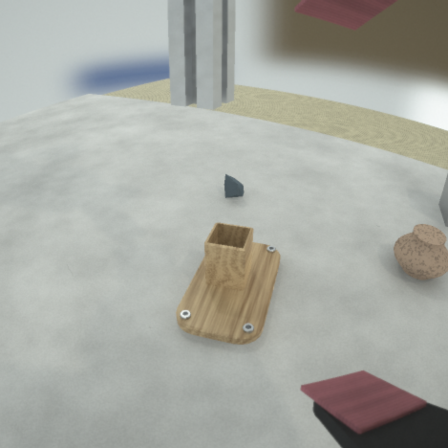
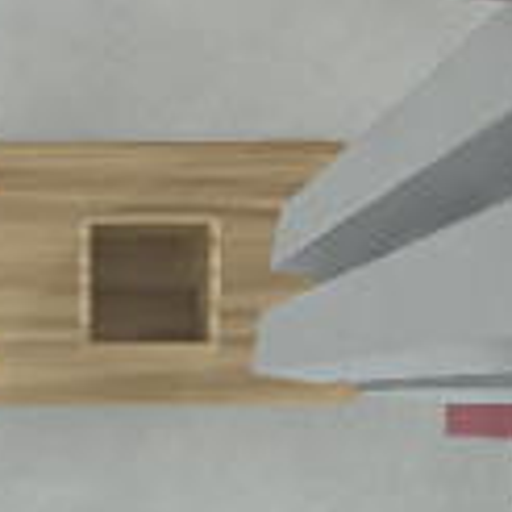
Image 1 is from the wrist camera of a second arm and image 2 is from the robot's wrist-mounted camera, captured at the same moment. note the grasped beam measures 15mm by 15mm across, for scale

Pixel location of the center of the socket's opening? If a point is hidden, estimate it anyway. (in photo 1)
(229, 235)

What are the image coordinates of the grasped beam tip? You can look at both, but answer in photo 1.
(203, 102)

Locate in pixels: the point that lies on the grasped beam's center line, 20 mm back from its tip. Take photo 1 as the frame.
(202, 41)

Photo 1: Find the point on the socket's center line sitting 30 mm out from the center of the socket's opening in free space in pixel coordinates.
(230, 171)

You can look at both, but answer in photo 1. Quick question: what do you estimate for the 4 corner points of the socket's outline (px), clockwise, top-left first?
(217, 223), (250, 228), (243, 248), (207, 242)

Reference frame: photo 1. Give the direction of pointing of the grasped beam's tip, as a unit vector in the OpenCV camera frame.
[0.00, 0.83, 0.56]

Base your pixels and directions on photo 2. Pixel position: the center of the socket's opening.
(149, 283)

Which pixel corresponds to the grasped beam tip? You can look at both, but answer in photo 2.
(347, 305)

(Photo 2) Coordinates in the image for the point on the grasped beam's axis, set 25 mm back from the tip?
(403, 286)

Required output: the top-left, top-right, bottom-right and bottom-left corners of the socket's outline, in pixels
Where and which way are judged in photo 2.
(88, 223), (210, 222), (209, 344), (88, 344)

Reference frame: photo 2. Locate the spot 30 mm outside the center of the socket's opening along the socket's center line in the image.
(161, 269)

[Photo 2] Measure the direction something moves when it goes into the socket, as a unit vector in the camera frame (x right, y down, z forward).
[0.05, -0.02, 1.00]

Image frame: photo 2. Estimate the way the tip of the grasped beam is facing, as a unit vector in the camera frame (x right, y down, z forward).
[0.05, 0.00, 1.00]

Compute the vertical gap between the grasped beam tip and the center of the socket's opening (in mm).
60.7 mm

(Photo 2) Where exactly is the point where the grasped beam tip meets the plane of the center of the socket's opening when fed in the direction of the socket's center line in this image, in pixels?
(268, 324)

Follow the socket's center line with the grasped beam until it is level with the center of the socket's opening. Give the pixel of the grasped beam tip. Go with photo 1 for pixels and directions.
(207, 253)

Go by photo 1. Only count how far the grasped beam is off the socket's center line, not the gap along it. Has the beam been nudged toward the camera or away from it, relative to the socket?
Toward it

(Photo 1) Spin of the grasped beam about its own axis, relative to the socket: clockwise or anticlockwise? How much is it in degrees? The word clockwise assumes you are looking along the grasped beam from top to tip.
Clockwise, 10°

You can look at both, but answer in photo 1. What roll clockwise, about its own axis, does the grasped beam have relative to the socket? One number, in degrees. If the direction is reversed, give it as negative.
10

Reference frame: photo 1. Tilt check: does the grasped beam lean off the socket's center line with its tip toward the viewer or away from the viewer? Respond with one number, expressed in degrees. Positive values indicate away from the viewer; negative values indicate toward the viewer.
0
